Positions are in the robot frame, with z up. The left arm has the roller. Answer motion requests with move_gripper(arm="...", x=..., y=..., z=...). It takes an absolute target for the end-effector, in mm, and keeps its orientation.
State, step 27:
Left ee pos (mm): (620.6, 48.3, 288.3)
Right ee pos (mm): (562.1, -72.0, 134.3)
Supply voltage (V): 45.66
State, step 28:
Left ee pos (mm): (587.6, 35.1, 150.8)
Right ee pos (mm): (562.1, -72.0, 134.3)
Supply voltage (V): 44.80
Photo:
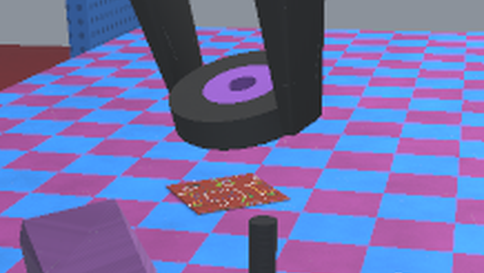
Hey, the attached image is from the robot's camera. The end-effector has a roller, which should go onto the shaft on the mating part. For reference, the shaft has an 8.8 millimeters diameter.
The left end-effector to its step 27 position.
move_gripper(arm="left", x=620.6, y=48.3, z=288.3)
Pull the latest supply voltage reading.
44.80 V
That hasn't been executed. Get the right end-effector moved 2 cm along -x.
move_gripper(arm="right", x=542.1, y=-72.0, z=134.3)
